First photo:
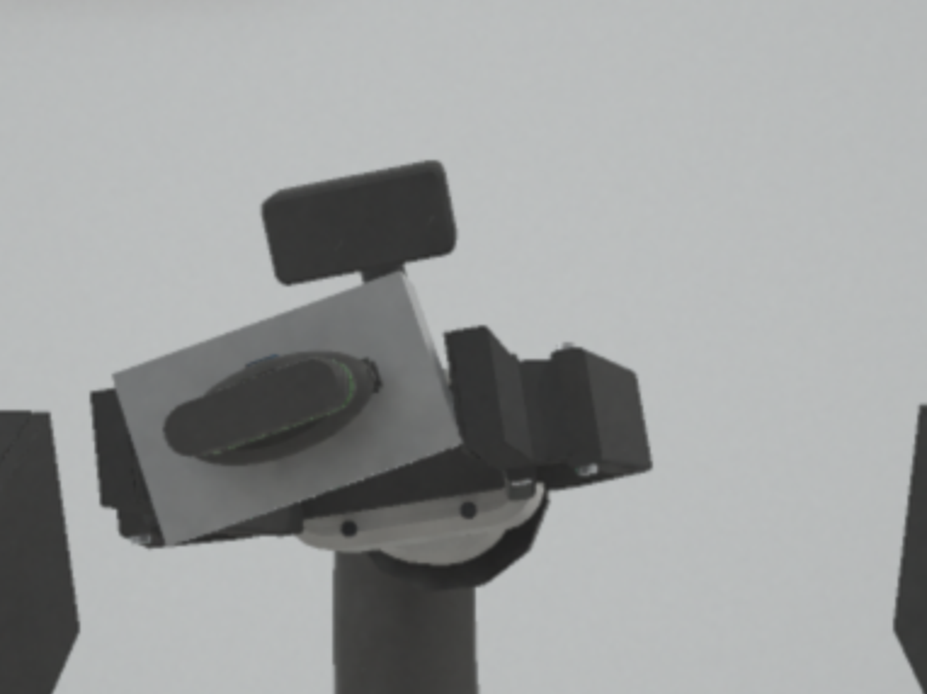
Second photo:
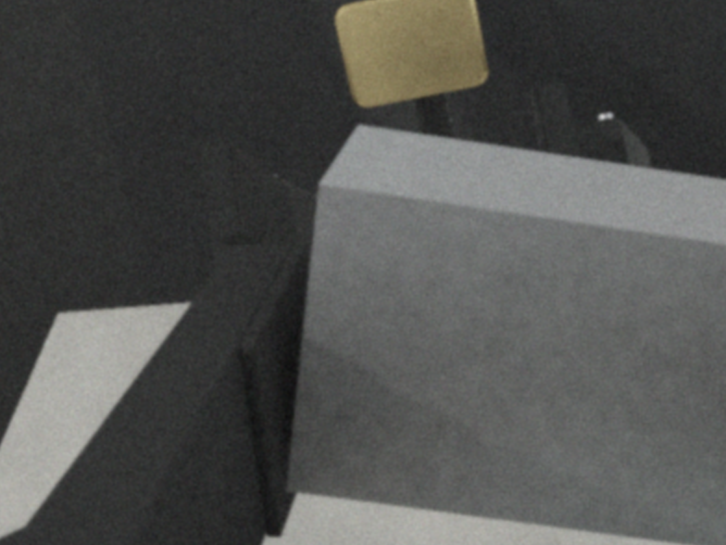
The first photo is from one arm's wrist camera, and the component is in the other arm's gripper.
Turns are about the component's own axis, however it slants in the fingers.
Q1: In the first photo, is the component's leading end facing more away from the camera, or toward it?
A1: Toward
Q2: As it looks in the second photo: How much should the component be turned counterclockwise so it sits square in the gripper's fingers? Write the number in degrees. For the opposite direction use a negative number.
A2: 10
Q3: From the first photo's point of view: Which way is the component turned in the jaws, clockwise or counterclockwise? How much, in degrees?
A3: 10° counterclockwise
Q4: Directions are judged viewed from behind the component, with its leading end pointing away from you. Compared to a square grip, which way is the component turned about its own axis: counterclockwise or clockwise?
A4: Clockwise
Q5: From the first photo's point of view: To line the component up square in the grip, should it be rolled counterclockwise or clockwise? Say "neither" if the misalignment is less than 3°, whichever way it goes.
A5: Clockwise
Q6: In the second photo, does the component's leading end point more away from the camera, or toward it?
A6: Away
